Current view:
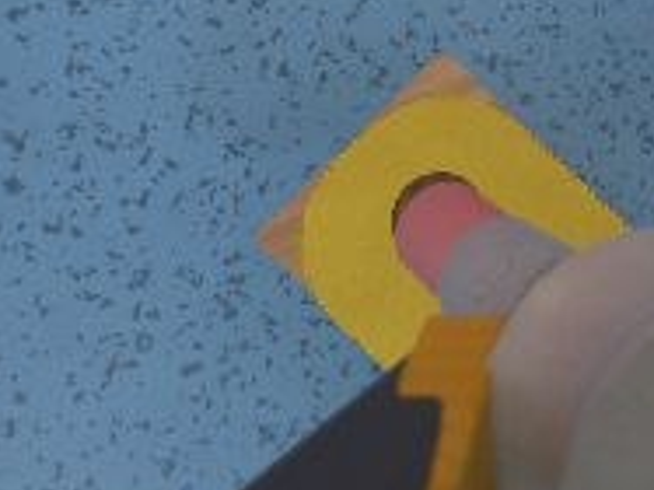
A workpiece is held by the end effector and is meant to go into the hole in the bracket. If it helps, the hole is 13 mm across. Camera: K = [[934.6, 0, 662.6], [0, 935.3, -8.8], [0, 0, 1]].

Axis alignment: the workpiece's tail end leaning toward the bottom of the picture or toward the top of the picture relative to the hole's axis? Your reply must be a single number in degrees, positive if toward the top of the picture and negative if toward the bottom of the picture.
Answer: -16.5
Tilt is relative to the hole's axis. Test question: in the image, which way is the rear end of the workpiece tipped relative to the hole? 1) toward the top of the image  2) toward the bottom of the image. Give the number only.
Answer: 2
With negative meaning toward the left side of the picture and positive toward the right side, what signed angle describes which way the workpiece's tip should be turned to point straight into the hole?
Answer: +22.7°
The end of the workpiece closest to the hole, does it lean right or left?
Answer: It leans left.
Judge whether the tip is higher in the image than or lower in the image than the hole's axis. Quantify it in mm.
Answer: 0.0 mm
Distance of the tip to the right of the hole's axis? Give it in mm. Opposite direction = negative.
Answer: 0.1
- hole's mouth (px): [438, 218]
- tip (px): [440, 227]
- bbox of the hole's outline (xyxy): [391, 172, 484, 265]
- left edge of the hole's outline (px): [391, 218]
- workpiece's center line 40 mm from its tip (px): [626, 388]
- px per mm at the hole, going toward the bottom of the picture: 7.2
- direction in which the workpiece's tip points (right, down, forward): [-0.58, -0.13, 0.80]
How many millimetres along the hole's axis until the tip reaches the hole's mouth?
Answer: Can't tell exactly when looking along the axis: probably 11 to 26 mm. A side view would settle it.
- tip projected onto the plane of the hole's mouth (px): [439, 218]
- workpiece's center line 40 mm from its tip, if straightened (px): [444, 256]
